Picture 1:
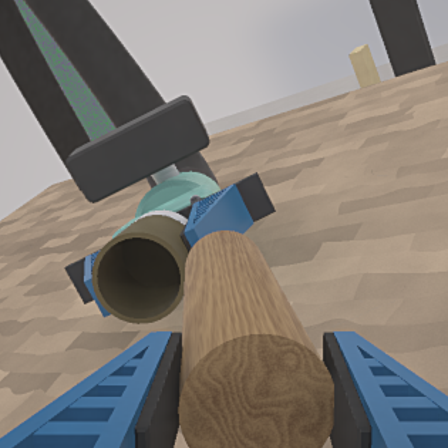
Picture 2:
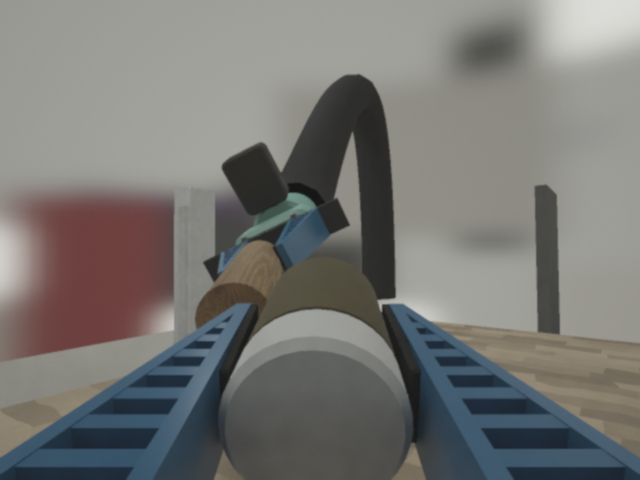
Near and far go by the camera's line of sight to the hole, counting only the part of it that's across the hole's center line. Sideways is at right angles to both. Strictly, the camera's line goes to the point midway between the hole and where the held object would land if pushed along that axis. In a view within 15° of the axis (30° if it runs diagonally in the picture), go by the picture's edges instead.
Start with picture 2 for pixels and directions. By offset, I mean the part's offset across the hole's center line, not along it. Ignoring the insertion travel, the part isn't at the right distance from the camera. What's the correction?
Bring it closer to the camera.
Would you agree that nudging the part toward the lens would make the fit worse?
No
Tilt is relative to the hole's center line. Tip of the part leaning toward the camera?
Yes
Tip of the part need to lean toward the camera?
No
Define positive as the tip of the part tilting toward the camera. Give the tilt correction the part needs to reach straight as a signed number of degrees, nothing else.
-4
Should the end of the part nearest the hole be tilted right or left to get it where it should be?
left
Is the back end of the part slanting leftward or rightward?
It slants leftward.
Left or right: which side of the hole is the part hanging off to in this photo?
left
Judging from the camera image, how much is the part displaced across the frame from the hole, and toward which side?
22 mm toward the left
